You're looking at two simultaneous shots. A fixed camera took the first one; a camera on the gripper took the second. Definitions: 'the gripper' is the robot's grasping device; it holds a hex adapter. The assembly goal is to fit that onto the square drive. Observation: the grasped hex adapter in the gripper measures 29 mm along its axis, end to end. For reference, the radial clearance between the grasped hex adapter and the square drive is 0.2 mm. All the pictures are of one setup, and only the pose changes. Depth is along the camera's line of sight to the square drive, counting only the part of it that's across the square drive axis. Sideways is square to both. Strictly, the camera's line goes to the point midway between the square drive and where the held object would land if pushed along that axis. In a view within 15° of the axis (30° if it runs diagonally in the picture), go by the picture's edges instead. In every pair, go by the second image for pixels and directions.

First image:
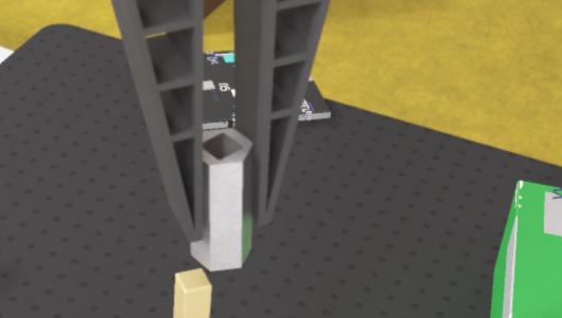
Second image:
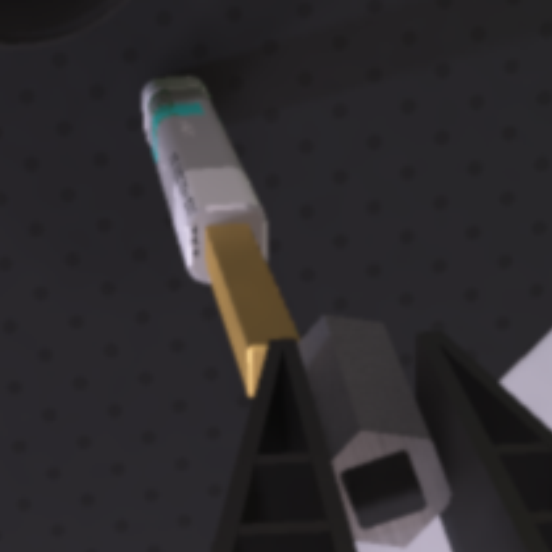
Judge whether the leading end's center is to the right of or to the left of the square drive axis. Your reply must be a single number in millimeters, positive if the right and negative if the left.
+7.1
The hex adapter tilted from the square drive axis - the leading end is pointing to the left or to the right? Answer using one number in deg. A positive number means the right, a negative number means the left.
+4
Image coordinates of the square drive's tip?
[276, 371]
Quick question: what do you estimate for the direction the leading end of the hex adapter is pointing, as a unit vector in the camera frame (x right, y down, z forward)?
[0.00, -0.33, 0.94]

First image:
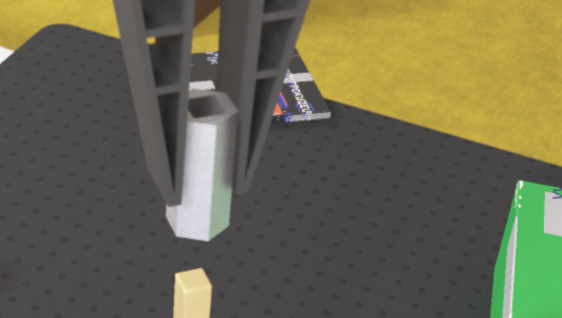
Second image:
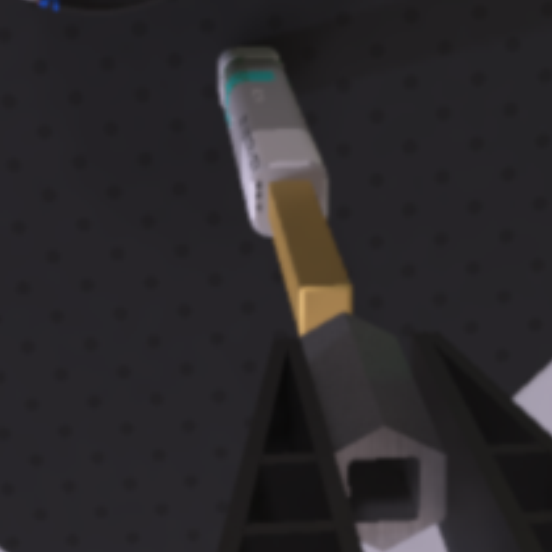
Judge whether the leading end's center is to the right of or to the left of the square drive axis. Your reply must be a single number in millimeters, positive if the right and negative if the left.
0.0
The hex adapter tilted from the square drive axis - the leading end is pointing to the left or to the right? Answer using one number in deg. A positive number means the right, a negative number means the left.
0
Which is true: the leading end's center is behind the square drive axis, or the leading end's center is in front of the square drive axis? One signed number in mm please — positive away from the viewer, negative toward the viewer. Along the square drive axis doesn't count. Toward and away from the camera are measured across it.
0.0
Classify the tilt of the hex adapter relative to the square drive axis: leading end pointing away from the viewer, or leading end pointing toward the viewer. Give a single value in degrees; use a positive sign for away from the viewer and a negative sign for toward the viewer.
0
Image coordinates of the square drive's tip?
[326, 312]
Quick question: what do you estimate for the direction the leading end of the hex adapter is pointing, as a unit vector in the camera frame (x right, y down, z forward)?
[0.00, -0.33, 0.94]

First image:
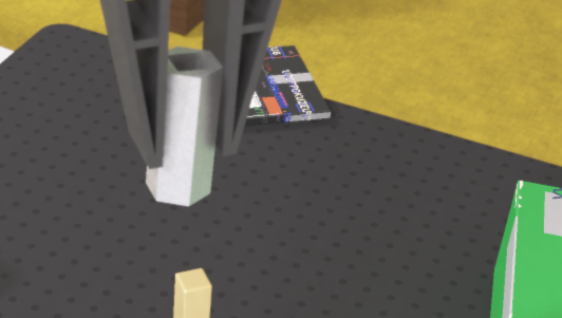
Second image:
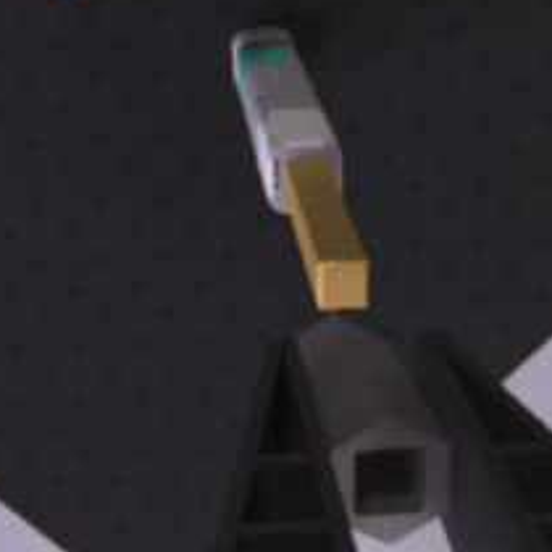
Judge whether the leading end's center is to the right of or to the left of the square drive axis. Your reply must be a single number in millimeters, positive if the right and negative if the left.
-4.2
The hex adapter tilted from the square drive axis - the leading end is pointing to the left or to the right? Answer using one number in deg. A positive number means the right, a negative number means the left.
-4
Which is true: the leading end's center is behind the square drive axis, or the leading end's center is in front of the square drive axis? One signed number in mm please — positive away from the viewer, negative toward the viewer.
-1.6
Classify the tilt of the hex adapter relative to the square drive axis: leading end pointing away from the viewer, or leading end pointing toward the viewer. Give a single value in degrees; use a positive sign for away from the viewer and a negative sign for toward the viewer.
+2
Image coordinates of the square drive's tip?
[343, 286]
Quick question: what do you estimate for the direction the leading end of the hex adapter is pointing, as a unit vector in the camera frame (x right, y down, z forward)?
[-0.05, -0.29, 0.96]
